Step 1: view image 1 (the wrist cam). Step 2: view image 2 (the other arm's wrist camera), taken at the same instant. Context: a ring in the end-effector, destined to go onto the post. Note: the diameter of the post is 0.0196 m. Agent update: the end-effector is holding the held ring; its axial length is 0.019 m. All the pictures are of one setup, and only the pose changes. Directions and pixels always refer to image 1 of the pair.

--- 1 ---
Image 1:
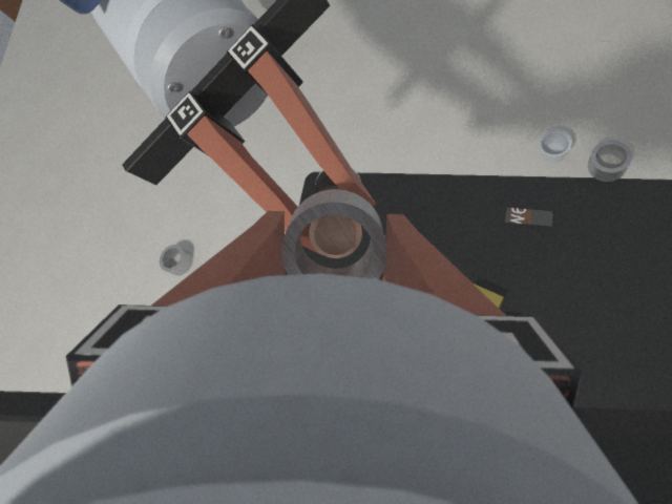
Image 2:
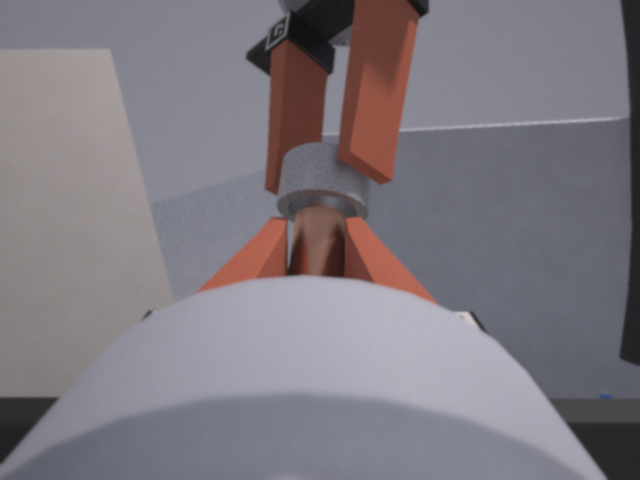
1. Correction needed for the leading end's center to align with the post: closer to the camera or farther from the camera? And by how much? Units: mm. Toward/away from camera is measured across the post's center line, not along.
0.0 mm

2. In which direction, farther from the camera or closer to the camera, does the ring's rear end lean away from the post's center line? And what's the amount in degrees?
0 degrees
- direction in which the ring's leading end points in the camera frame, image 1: [0.01, -0.33, 0.94]

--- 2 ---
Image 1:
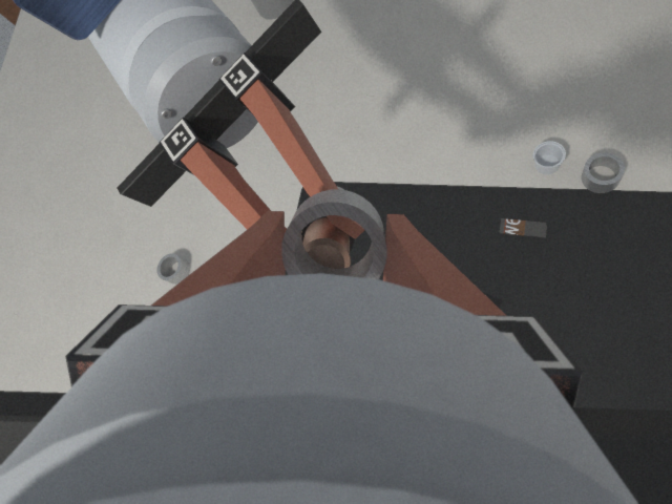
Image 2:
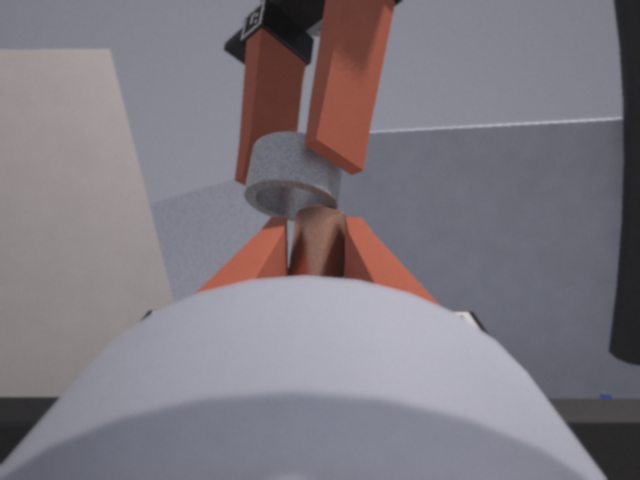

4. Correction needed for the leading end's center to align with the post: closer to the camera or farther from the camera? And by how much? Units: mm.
11.9 mm farther
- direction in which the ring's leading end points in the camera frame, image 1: [0.04, -0.33, 0.94]

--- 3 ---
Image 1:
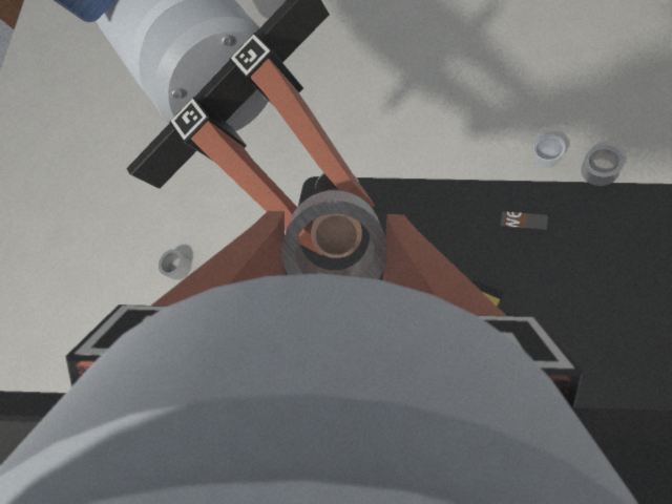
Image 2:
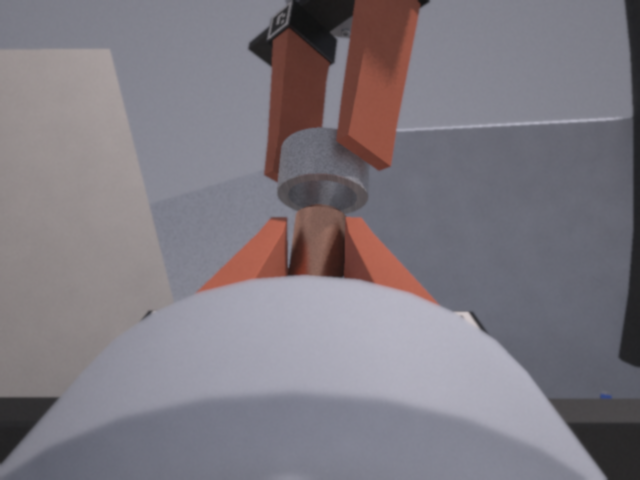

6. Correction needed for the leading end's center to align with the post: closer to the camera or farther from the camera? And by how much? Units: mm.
1.3 mm farther

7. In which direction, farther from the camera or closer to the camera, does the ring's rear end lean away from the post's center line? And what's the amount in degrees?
2 degrees closer
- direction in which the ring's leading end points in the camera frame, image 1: [-0.02, -0.29, 0.96]

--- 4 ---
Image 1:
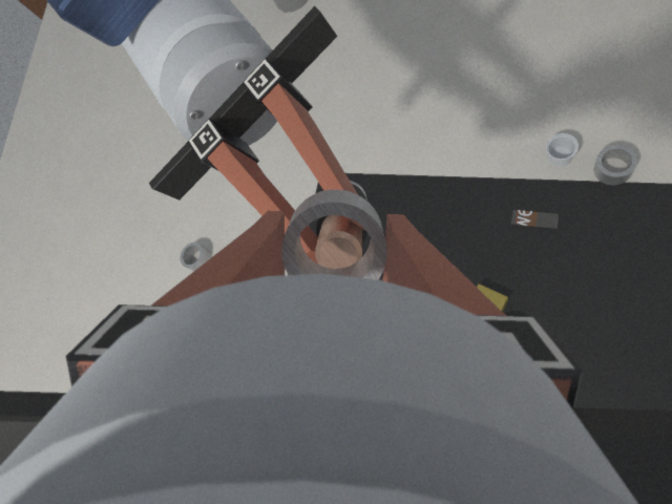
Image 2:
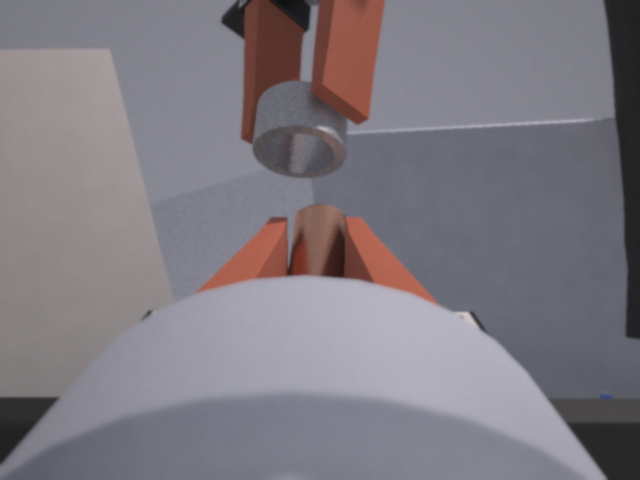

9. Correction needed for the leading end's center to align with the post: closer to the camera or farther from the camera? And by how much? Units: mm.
14.6 mm farther

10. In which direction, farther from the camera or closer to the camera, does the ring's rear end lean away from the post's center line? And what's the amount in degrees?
2 degrees closer
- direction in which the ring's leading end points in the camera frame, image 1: [0.01, -0.33, 0.94]

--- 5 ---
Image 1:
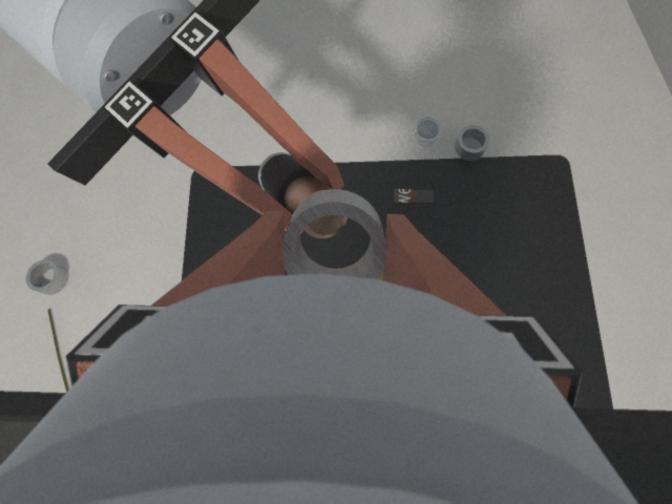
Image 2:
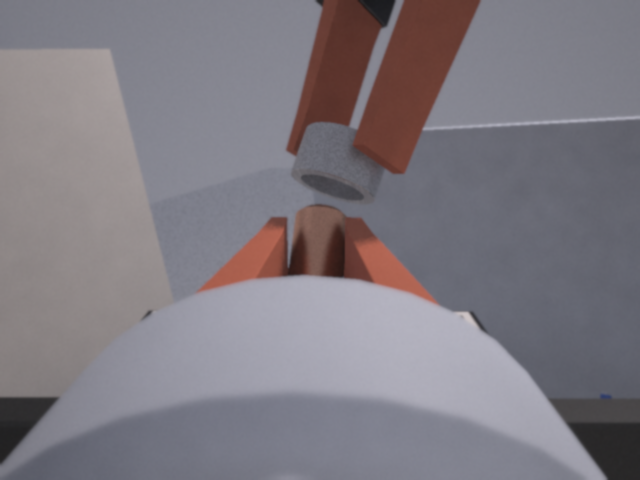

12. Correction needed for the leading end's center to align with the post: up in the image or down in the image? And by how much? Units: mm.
4.0 mm up
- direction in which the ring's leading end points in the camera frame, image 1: [0.01, -0.33, 0.94]

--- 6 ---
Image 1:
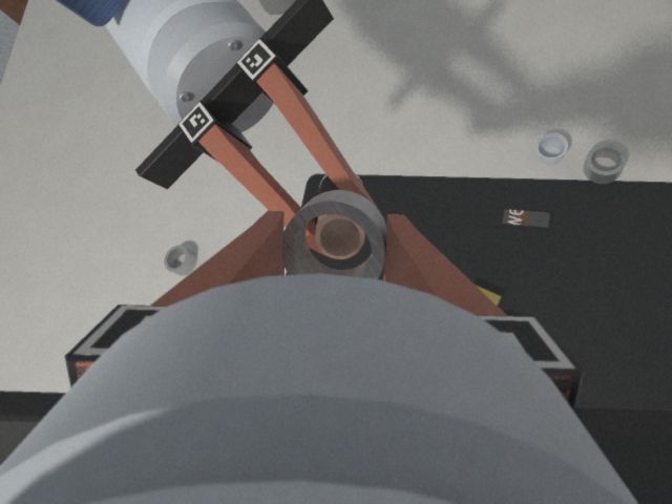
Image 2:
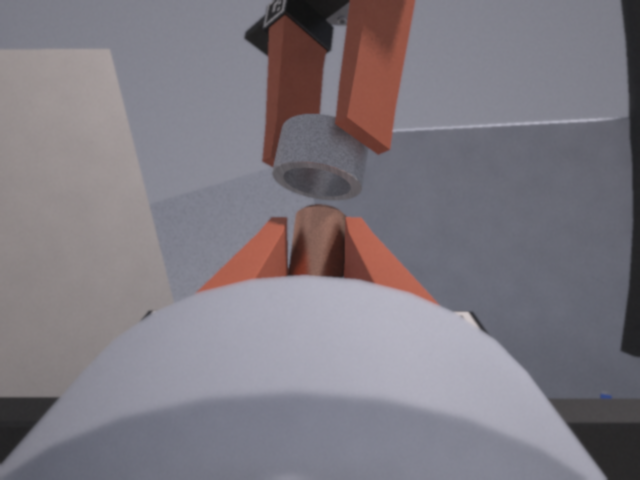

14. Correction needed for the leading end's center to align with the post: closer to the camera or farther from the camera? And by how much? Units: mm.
4.1 mm farther

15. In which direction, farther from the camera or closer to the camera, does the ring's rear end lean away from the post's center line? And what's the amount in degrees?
1 degree closer
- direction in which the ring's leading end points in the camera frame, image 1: [0.15, -0.30, 0.94]
